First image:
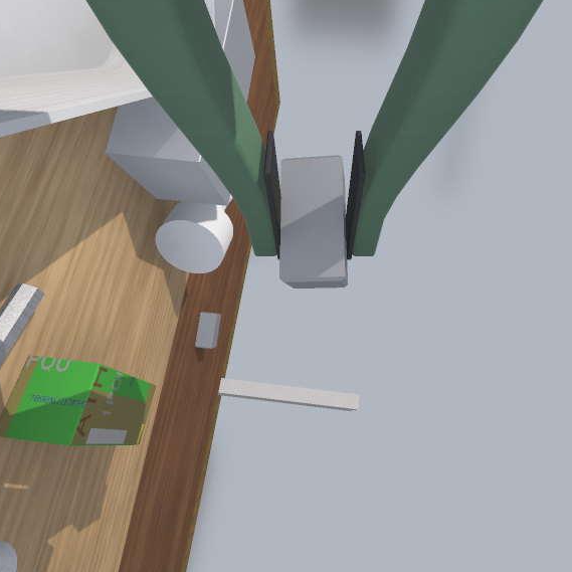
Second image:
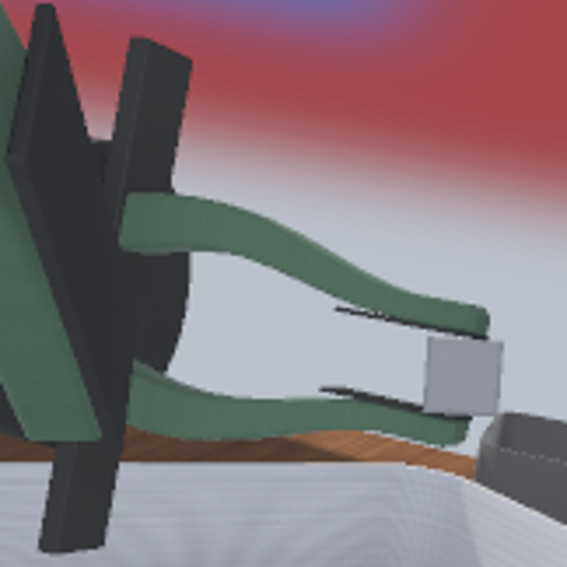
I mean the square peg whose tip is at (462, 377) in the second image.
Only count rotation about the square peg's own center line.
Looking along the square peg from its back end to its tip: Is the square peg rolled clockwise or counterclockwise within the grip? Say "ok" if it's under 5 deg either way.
Clockwise
